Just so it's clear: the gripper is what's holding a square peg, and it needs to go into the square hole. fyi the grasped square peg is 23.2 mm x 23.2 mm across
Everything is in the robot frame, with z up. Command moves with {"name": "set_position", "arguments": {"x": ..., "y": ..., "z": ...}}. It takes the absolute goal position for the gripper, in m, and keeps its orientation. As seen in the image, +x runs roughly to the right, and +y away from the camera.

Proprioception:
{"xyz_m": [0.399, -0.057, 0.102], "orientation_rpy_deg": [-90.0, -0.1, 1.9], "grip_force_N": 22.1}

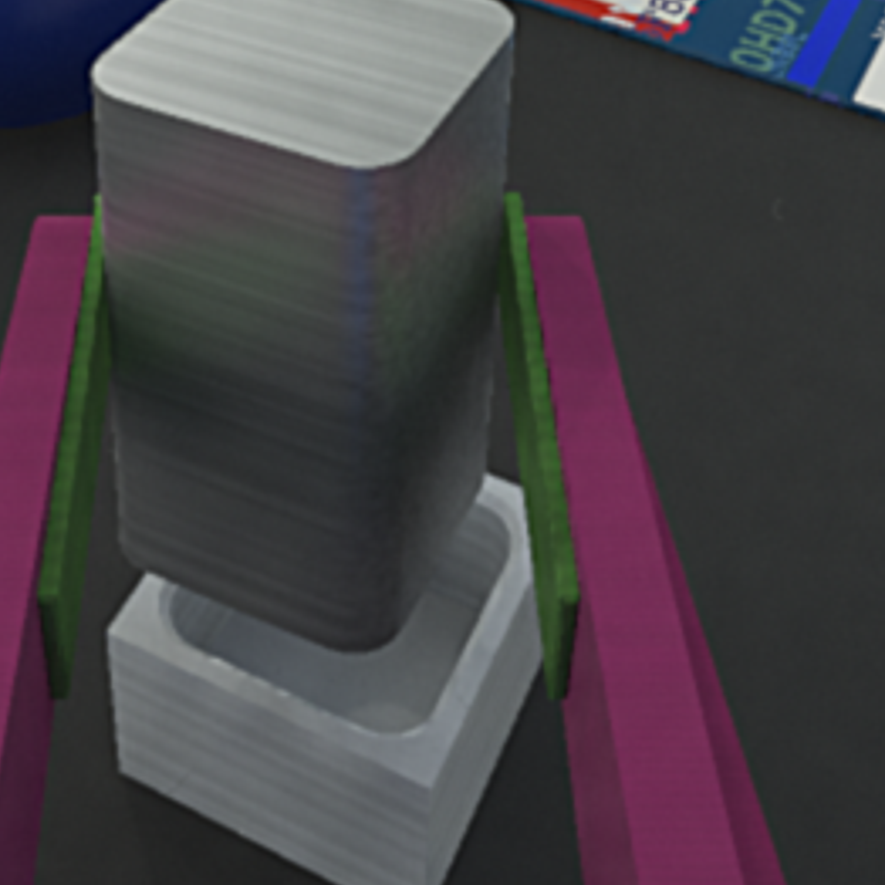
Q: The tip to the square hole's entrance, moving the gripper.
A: {"name": "set_position", "arguments": {"x": 0.402, "y": -0.054, "z": 0.090}}
